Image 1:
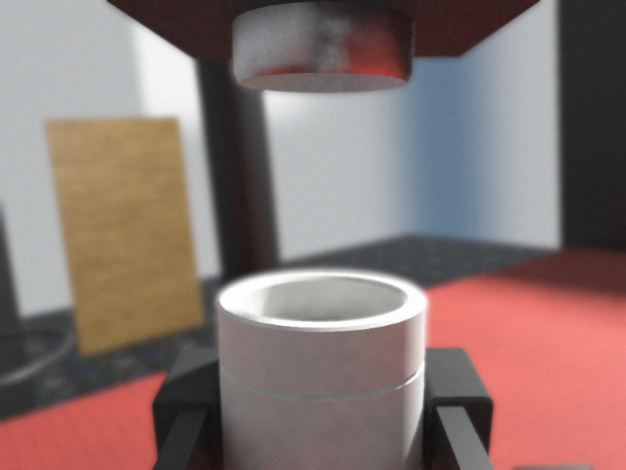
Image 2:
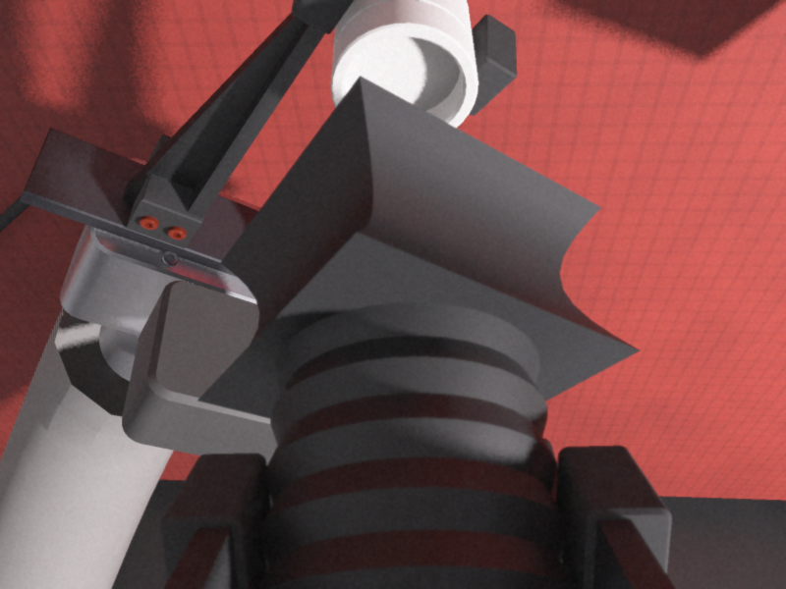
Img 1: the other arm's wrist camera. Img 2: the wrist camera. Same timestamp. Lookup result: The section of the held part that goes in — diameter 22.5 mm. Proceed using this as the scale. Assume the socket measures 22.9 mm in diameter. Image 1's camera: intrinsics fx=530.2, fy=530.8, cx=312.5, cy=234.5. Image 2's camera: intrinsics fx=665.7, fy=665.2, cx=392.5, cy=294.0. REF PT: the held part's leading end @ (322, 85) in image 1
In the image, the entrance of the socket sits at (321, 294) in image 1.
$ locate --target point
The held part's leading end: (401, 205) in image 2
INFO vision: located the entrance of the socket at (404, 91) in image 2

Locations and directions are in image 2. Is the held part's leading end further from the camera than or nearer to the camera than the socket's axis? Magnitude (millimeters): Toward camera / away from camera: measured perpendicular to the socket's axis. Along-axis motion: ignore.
2.2 mm further
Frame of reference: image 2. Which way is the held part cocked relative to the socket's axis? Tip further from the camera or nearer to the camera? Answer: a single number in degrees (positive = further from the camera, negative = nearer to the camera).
0
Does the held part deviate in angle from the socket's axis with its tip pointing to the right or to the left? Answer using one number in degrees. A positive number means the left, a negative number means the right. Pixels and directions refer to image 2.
1
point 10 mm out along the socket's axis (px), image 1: (320, 223)
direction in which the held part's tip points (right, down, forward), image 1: [0.00, 0.99, 0.16]
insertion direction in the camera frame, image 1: [0.01, 0.99, 0.16]
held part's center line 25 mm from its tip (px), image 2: (405, 327)
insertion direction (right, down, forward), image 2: [-0.01, -0.81, 0.59]
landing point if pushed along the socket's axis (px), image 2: (399, 101)
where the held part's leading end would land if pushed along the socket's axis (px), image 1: (324, 299)
